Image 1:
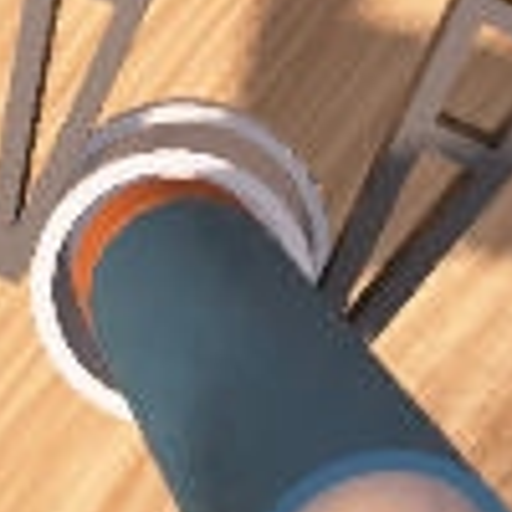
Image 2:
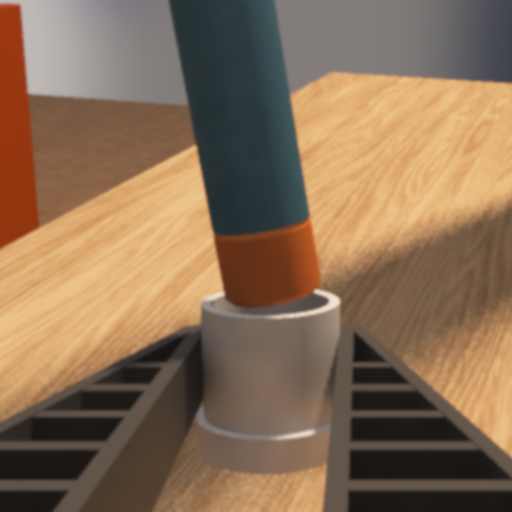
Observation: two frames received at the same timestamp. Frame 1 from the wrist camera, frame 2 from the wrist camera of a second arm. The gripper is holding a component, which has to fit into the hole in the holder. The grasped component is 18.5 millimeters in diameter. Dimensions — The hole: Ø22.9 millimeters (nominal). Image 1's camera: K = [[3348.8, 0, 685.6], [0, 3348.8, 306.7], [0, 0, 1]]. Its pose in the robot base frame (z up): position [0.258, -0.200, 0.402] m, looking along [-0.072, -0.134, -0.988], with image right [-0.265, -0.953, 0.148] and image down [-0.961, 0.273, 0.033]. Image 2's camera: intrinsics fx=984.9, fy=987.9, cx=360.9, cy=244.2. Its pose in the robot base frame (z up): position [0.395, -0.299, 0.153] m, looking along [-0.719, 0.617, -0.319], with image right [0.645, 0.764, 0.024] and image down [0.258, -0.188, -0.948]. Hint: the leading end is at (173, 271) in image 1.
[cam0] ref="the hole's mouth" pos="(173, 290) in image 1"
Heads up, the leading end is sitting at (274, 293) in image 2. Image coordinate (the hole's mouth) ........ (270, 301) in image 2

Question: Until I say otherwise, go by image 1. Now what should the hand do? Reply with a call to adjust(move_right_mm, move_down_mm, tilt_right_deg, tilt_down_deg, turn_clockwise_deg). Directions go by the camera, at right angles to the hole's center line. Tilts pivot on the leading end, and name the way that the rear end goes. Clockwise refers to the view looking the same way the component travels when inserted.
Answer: adjust(-0.1, 2.2, -9, -1, 0)

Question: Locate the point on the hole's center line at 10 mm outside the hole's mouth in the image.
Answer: (168, 309)

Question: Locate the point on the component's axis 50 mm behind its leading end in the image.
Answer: (246, 382)

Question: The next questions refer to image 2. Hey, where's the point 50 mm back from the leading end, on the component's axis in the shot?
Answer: (226, 26)

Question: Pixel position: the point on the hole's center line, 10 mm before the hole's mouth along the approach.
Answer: (269, 250)

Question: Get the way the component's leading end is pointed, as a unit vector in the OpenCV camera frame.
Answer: [0.15, 0.96, 0.22]

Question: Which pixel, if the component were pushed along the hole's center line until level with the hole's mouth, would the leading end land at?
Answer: (274, 303)

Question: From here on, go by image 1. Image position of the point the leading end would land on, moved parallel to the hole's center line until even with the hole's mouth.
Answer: (174, 267)
